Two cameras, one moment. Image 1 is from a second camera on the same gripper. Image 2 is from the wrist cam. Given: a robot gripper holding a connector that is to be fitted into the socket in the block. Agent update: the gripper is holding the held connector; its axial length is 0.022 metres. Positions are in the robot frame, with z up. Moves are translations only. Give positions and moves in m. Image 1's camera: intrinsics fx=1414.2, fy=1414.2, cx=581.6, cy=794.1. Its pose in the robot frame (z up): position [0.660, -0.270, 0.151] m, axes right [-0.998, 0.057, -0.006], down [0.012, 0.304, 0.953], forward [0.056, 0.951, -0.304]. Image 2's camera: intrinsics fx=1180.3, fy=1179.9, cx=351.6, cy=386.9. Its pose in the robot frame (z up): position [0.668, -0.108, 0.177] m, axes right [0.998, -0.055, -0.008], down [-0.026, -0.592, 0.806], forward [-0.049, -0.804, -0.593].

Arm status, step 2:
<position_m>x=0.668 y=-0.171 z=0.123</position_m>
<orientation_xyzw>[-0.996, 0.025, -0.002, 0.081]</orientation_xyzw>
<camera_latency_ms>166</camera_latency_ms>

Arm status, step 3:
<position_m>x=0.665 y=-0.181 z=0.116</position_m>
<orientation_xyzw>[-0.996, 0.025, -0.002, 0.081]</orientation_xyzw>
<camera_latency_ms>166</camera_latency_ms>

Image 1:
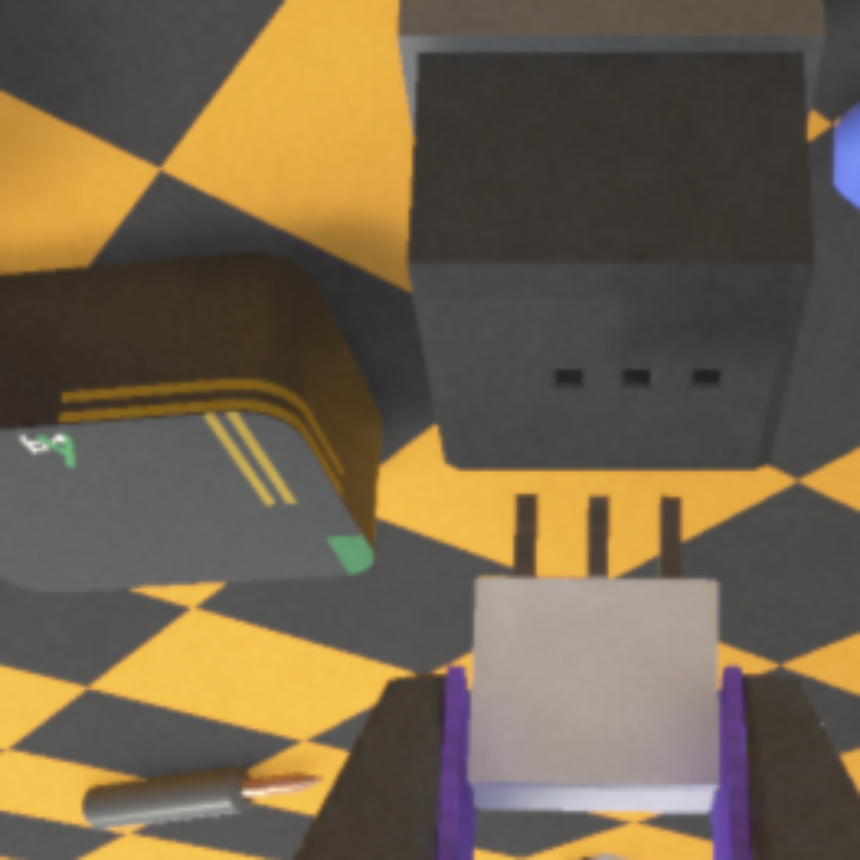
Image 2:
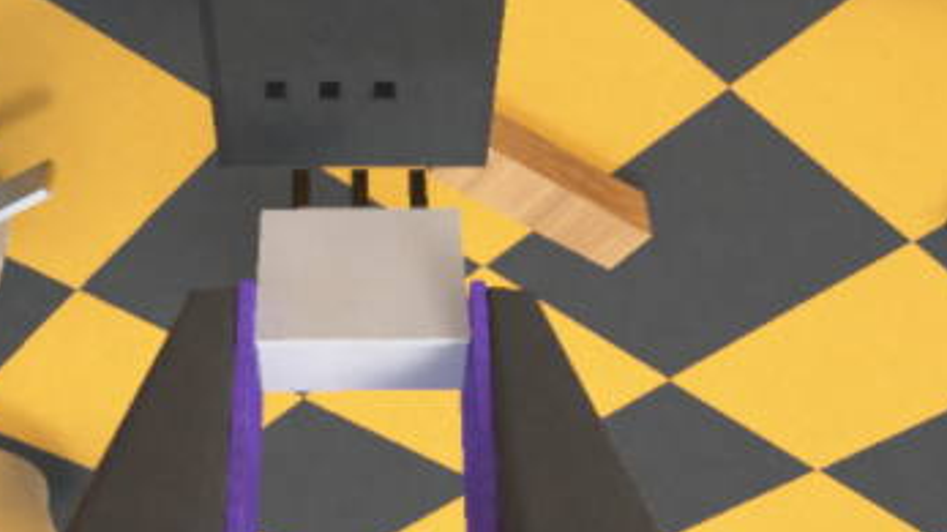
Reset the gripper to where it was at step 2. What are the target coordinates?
x=0.668 y=-0.171 z=0.123
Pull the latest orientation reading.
[-0.996, 0.025, -0.002, 0.081]
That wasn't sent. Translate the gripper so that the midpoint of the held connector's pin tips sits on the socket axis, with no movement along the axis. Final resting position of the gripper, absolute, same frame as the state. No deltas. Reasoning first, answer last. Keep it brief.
Now at x=0.665 y=-0.181 z=0.116
Move by x=-0.003 y=0.001 z=0.000
x: 0.665 - 0.003 = 0.662
y: -0.181 + 0.001 = -0.180
z: 0.116 + 0.000 = 0.116
Final answer: x=0.662 y=-0.180 z=0.116
